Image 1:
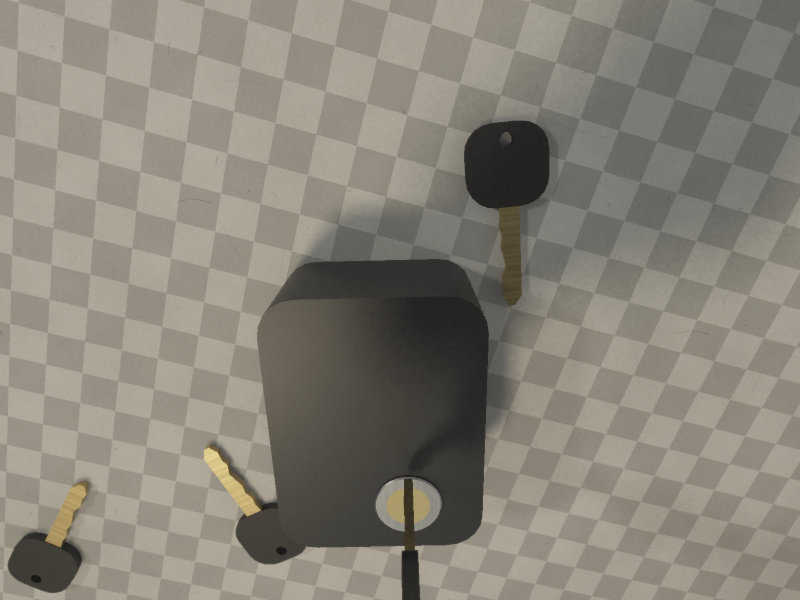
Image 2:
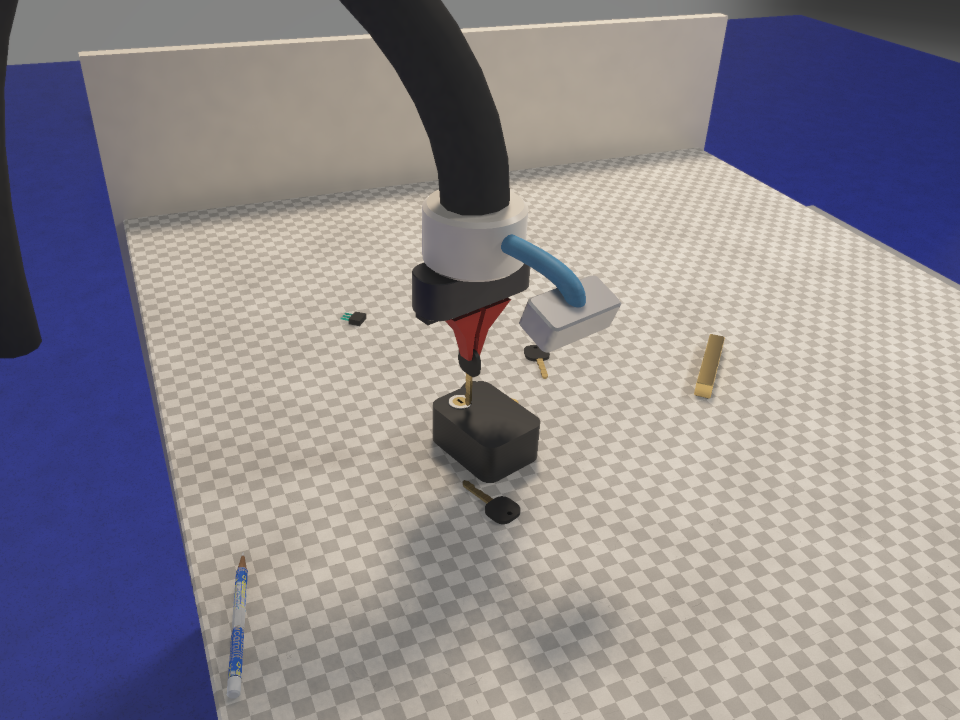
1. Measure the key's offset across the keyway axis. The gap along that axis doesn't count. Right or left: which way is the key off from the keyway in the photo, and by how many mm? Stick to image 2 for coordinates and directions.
Right, 6.3 mm

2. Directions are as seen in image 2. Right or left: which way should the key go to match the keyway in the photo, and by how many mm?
Left, 6.3 mm

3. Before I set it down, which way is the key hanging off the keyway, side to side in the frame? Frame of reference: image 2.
Right

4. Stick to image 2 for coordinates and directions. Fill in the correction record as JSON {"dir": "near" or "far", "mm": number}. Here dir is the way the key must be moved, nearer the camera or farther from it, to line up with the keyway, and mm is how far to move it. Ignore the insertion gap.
{"dir": "far", "mm": 7.8}

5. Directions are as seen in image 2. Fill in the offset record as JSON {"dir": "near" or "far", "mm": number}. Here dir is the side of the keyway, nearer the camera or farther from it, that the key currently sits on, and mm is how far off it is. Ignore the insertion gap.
{"dir": "near", "mm": 7.8}

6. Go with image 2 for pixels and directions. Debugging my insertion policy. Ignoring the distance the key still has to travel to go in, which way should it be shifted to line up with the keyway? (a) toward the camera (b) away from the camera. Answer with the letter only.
b
